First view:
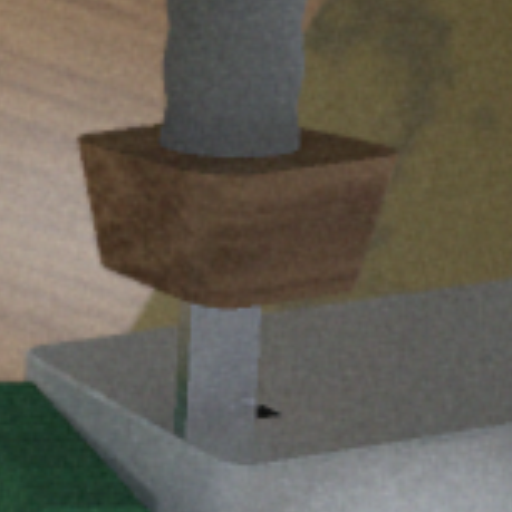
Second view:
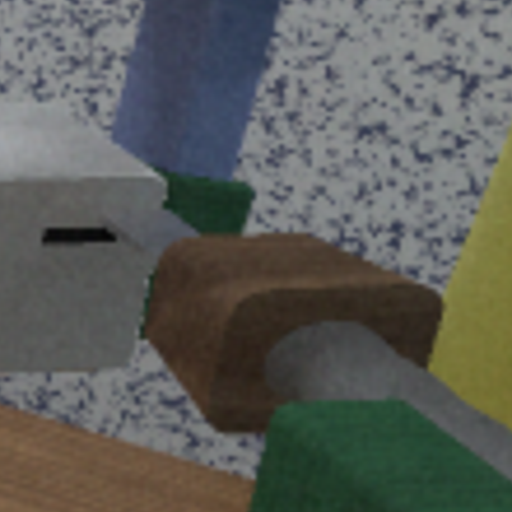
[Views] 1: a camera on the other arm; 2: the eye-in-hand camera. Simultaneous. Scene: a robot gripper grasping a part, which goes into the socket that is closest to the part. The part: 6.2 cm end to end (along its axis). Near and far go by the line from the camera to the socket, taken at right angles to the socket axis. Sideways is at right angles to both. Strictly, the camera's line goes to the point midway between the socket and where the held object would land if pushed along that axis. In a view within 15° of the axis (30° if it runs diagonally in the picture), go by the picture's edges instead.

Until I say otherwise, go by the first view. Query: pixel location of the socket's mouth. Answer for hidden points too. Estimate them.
(236, 415)
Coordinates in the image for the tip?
(214, 433)
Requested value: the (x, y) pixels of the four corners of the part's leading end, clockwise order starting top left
(173, 436), (241, 425), (254, 431), (185, 443)
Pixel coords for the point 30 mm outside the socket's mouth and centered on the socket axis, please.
(266, 45)
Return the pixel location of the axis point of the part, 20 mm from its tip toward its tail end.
(225, 184)
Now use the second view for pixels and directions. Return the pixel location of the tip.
(132, 215)
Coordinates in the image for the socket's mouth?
(80, 235)
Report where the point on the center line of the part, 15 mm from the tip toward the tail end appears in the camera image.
(248, 304)
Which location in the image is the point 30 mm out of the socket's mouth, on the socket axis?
(323, 434)
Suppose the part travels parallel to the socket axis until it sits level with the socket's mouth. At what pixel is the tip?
(130, 214)
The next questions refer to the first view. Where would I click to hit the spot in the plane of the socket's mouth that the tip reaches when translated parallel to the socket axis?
(213, 436)
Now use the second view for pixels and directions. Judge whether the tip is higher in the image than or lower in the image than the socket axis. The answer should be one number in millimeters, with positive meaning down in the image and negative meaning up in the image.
-4.2
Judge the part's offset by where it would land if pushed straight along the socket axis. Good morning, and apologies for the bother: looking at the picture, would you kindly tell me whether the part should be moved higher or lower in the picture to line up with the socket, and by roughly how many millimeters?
Lower, by 4.2 mm
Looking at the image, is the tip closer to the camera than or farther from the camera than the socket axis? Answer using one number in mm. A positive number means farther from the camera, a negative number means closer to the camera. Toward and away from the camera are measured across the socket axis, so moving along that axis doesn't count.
+1.9
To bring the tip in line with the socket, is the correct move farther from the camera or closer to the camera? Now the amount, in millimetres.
1.9 mm closer
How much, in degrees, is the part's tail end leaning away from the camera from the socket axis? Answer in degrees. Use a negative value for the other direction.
+1
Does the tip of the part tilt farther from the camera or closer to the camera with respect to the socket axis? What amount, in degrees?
1° closer
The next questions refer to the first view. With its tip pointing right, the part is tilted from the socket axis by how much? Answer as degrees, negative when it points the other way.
+1
